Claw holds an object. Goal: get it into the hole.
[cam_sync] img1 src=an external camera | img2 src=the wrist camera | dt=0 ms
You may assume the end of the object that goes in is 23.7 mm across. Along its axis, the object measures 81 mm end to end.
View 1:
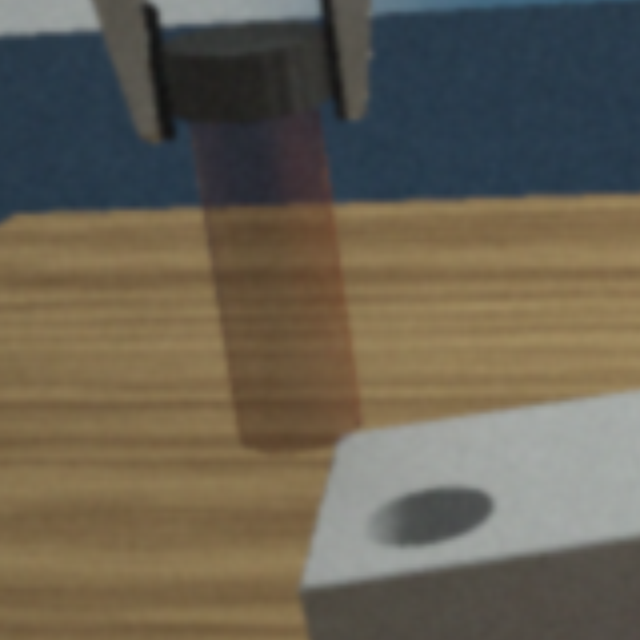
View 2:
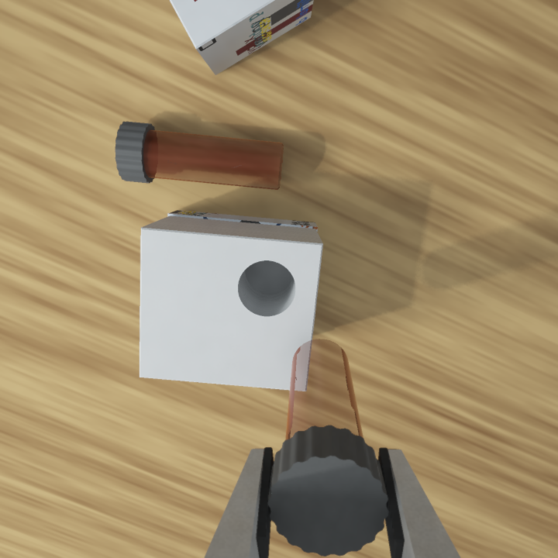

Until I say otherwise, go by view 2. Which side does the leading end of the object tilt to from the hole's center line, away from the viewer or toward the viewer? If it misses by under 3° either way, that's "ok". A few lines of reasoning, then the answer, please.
If it were straight, the object would be seen about 25° from end-on
It's seen about 26° from end-on
Its rear end leans 26 - 25 = 1° away from the viewer, so its leading end points toward the viewer
Final answer: ok
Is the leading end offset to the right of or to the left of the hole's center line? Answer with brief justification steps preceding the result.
Leading end at (320, 364), hole at (266, 288)
Gap along the axis ≈ 9.0 mm
Pushed straight in, it lands at (318, 355)
Its miss has a component of 48.2 px to the right
Scale that way ≈ 2.3 px/mm
Offset = 48.2 / 2.3 = 21.0 mm
Final answer: Right
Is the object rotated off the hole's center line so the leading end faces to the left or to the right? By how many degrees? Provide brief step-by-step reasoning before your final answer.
Leading end at (320, 364)
50 mm back along its center line: (323, 434)
If it were straight, that would be at (332, 432)
The difference has a component of 8.7 px to the left
At about 3.2 px/mm, that's 8.7 / 3.2 = 2.7 mm
Its rear end leans asin(2.7 / 50) = 3° that way, so its leading end points to the right
Final answer: Right, 3°
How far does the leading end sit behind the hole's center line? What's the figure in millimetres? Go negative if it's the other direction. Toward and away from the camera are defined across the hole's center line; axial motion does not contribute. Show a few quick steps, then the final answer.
View 2: leading end at (320, 364), hole at (266, 288)
View 1: leading end at (301, 433), hole at (428, 516)
Let g be the gap along the axis, d the offset away from view 2's camera, and s the offset to the right in view 2
s ≈ 21.0 mm
In view 2 it looks 28.0 mm out along the axis: 0.27 g + 0.94 d - 0.2 s = 28.0
In view 1 it looks 21.4 mm out along the axis: 0.91 g + 0.42 d = 21.4
Solving: g = 8.9 mm, d = 31.7 mm
Final answer: +31.7
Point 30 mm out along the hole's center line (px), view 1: (400, 370)
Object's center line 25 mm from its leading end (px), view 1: (284, 315)
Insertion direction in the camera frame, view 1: [0.11, 0.94, 0.32]
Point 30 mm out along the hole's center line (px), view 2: (263, 310)
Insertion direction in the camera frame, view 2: [0.01, -0.24, 0.97]
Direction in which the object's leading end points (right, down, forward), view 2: [0.07, -0.25, 0.97]
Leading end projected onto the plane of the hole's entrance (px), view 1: (310, 473)
